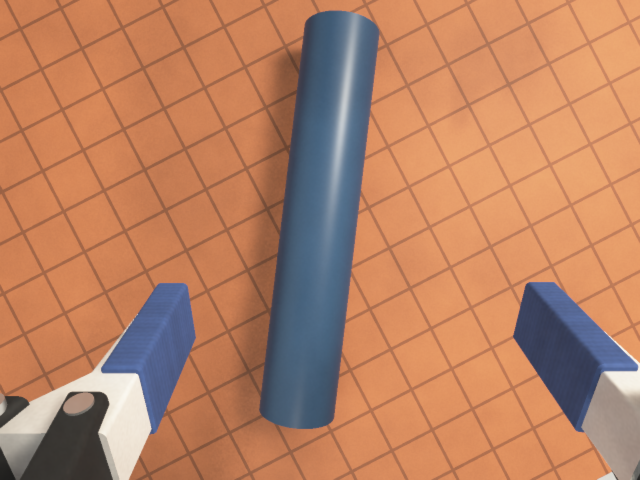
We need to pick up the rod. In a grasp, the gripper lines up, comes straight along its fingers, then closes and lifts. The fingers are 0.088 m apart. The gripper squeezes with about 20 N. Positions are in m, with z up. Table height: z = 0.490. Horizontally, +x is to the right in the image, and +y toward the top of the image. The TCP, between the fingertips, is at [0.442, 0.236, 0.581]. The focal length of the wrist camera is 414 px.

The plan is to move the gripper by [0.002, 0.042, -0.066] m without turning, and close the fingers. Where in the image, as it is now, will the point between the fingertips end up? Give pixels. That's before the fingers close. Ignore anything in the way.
[346, 186]

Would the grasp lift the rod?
Yes.

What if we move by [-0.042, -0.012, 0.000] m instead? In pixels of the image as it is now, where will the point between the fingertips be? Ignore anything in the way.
[200, 357]

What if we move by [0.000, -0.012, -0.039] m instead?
[344, 326]
